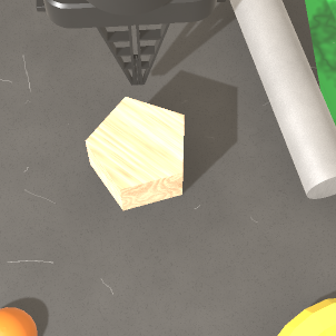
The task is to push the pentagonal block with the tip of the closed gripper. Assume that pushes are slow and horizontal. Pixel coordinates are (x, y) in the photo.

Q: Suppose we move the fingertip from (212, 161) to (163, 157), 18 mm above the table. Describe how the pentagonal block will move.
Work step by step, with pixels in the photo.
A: In the photo, it goes mostly left.
The center of mass is at (140, 154).
The push's line passes through the center of mass.
Pushing left, through the center of mass, slides it with almost no turn.
Answer: It slides along with almost no turn.
